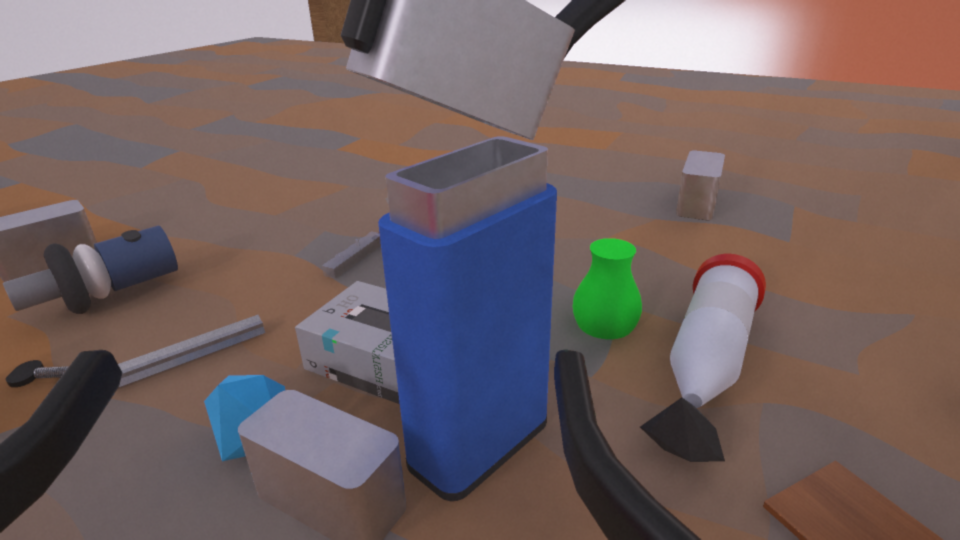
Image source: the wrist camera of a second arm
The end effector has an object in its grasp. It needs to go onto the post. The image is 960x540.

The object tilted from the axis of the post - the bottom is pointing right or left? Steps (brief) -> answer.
Bottom at [443, 106]
20 mm back along its center line: [468, 34]
If it were straight, that would be at [439, 29]
The difference has a component of 28.2 px right
At about 3.78 px/mm, that's 28.2 / 3.78 = 7.5 mm
Its top leans asin(7.5 / 20) = 22° that way, so its bottom points left
Answer: left
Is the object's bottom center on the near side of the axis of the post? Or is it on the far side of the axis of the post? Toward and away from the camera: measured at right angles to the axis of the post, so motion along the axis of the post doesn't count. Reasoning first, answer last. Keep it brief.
Bottom at [443, 106], post at [470, 161]
Gap along the axis ≈ 17.0 mm
Pushed straight on, it lands at [446, 165]
Its miss has a component of 3.0 px to the near side
Scale that way ≈ 1.14 px/mm
Offset = 3.0 / 1.14 = 2.6 mm
Answer: near side
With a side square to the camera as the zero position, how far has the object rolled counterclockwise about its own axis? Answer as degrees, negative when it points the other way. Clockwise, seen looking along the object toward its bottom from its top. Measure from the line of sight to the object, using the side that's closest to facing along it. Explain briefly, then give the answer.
Across its bottom, its midline runs from [356, 72] to [515, 134]
Square to the camera, that would run from [351, 71] to [531, 139]
So it's rolled about 29° counterclockwise
Answer: 29
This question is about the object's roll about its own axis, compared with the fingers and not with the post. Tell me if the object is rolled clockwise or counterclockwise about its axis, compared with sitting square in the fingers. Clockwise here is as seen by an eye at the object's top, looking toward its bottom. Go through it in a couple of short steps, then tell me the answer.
Across its bottom, its midline runs from [356, 72] to [515, 134]
Square in the fingers, that would run from [360, 73] to [511, 133]
So it's rolled about 4° clockwise
Answer: clockwise
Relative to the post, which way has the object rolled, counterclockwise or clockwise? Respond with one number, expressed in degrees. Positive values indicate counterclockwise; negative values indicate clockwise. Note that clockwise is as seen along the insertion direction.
-16
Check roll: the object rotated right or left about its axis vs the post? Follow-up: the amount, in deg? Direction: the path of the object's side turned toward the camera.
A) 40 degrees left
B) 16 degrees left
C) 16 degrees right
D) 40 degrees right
B
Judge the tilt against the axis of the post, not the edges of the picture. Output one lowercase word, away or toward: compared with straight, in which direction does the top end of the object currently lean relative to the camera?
away
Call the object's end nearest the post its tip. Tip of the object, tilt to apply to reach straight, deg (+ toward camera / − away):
-16°
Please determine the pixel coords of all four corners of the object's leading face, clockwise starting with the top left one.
[340, 67], [375, 78], [539, 142], [493, 127]
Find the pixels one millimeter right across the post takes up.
3.4
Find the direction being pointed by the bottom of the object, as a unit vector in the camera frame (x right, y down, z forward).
[-0.34, 0.92, 0.21]
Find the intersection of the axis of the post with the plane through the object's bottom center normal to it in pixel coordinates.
[469, 103]
